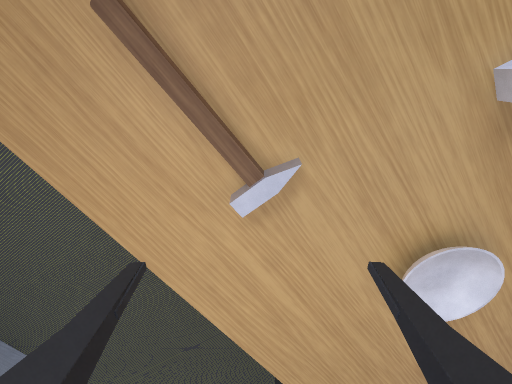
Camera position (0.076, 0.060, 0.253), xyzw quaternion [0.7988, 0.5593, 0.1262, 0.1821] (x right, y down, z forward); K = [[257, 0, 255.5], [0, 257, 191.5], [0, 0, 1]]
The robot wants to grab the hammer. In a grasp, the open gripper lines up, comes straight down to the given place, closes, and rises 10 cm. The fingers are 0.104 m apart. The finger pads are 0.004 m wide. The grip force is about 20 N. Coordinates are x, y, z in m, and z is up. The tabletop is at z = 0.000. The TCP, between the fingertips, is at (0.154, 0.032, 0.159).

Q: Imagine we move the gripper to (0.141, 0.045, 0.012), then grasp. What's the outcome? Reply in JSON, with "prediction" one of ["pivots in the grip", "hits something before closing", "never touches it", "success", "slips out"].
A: {"prediction": "success"}
